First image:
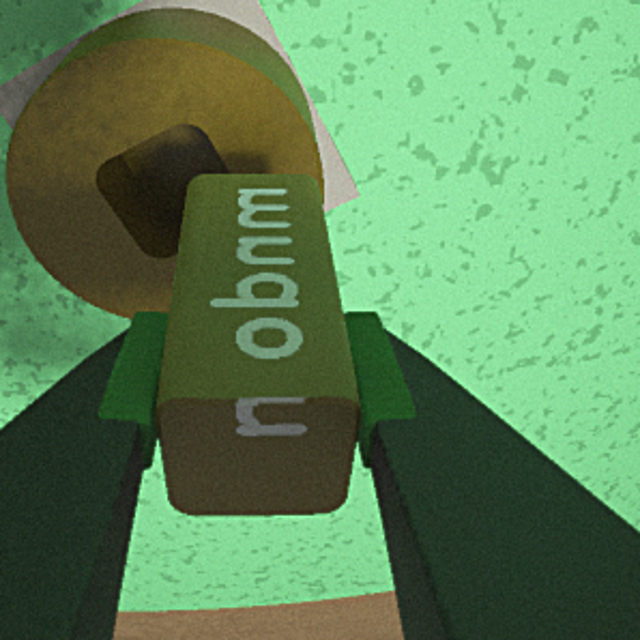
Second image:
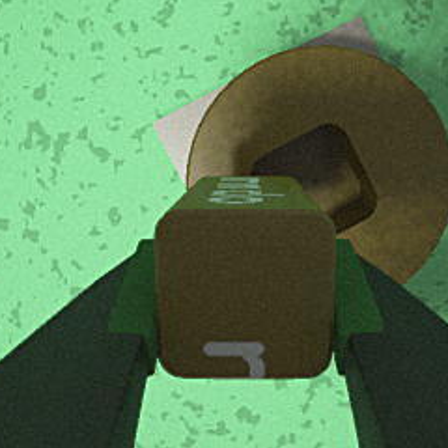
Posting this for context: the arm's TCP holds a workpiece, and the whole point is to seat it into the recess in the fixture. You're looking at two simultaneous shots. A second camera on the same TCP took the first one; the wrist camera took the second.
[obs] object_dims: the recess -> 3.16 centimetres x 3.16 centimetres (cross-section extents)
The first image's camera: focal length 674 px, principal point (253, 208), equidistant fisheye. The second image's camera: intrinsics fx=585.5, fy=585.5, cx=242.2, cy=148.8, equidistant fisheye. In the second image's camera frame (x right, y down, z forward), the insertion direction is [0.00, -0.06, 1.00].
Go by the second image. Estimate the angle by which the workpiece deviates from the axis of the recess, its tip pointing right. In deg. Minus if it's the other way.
1
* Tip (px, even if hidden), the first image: (253, 229)
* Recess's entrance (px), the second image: (314, 188)
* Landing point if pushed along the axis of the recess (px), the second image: (246, 210)
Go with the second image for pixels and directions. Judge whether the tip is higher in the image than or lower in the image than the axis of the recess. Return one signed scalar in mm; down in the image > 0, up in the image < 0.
7
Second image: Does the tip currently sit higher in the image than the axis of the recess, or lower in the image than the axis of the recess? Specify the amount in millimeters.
Lower, 7 mm
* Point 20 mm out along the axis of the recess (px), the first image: (162, 236)
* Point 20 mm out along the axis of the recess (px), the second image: (324, 197)
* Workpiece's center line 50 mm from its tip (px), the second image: (245, 280)
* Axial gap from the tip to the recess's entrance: 28 mm
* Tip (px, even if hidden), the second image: (246, 229)
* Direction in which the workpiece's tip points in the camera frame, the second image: [0.01, -0.03, 1.00]
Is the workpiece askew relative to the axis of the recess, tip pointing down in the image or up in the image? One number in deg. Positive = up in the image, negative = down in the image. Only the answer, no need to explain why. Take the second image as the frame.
-1
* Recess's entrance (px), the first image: (171, 194)
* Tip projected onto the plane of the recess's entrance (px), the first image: (253, 170)
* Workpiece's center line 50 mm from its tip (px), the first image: (257, 408)
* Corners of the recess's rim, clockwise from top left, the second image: (242, 165), (337, 115), (384, 209), (291, 258)
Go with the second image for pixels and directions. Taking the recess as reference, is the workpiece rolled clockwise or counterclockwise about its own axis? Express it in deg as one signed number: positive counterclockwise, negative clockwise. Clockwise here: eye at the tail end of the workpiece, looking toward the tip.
-28
